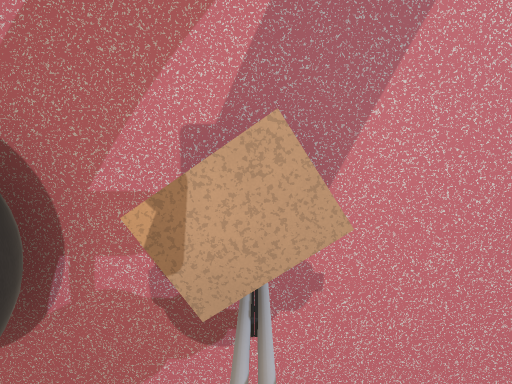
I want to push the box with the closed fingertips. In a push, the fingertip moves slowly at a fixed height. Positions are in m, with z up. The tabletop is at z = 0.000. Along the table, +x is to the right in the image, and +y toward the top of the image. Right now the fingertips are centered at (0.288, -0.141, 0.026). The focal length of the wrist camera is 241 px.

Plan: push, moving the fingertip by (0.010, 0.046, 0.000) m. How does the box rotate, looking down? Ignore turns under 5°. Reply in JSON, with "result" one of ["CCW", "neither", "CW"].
{"result": "CCW"}

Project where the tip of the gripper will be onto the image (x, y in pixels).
(274, 207)

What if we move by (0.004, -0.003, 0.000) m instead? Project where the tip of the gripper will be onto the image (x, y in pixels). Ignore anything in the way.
(262, 290)

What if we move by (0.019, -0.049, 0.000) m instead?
(286, 360)

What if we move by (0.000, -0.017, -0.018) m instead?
(255, 293)

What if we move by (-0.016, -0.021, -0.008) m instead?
(229, 310)

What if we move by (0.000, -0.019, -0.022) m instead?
(255, 294)
